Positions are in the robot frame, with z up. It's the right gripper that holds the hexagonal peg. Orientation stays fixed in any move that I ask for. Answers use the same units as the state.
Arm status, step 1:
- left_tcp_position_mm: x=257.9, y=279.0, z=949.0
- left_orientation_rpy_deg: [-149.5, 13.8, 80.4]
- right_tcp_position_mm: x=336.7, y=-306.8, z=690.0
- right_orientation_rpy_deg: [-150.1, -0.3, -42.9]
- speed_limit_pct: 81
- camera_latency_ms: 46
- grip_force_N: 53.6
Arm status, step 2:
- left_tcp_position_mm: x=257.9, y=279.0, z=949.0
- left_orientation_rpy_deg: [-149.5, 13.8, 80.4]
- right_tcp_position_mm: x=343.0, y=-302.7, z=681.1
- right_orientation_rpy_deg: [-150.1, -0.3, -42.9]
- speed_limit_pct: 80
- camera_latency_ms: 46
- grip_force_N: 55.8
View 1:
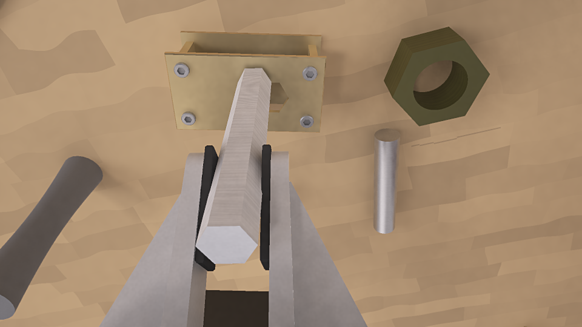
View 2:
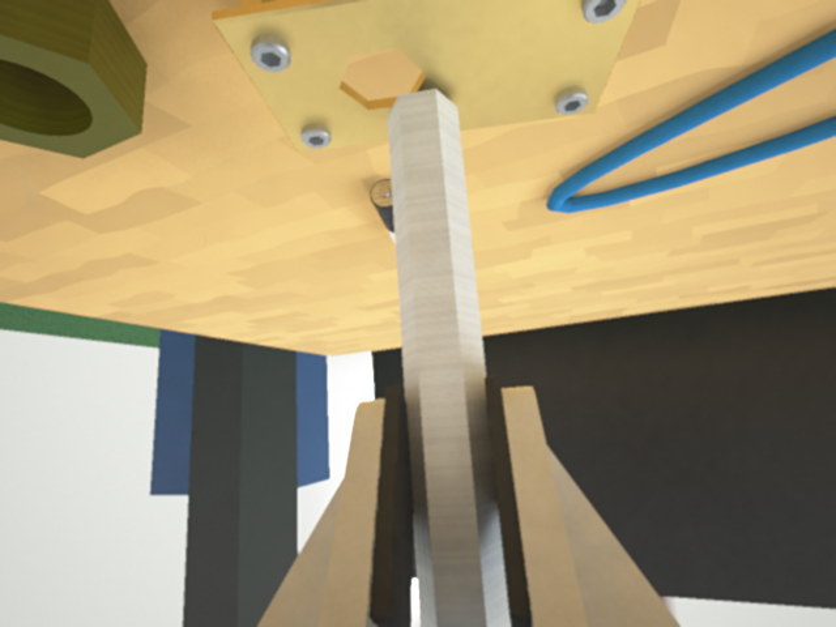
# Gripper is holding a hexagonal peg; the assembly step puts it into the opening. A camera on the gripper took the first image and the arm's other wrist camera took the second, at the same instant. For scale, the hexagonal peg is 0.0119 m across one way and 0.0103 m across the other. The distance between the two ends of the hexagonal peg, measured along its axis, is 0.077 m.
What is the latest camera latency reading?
46 ms

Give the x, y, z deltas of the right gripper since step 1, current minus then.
x=6.3, y=4.1, z=-8.9
